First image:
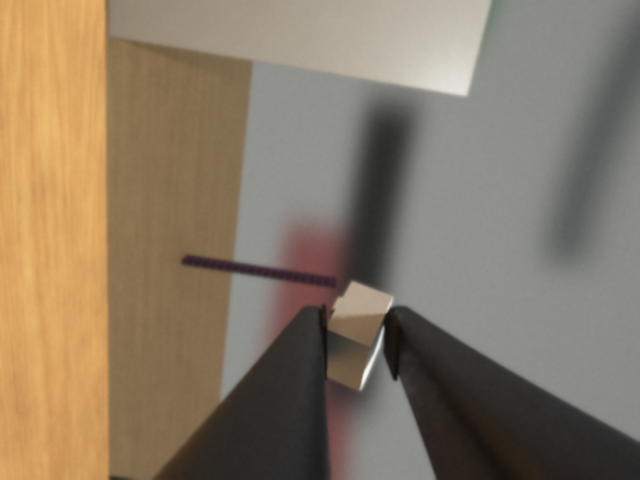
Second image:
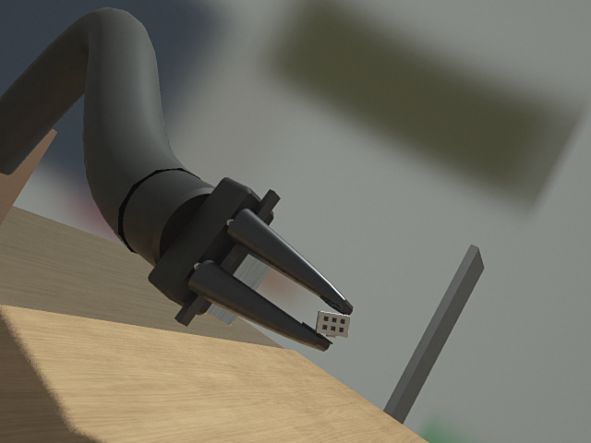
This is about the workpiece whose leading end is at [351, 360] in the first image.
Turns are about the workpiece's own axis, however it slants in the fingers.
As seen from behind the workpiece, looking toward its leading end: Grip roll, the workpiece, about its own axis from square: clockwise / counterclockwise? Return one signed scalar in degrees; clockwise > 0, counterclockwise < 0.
26
